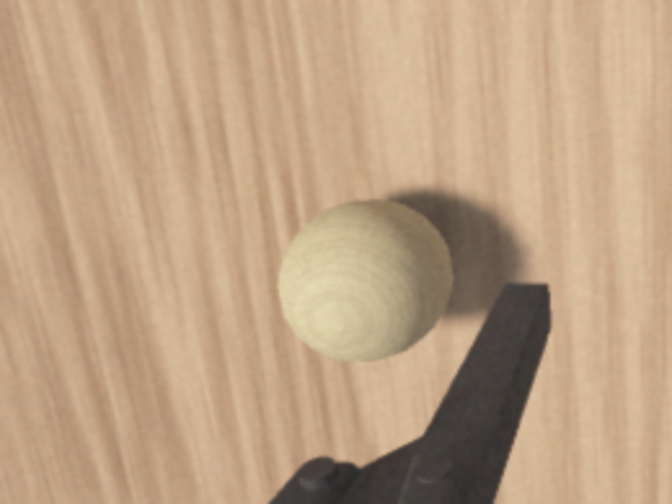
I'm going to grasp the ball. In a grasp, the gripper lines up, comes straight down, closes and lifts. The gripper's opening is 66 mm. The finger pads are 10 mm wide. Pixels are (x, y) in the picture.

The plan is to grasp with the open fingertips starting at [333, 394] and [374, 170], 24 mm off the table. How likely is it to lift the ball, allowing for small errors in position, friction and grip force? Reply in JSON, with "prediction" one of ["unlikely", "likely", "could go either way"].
{"prediction": "likely"}
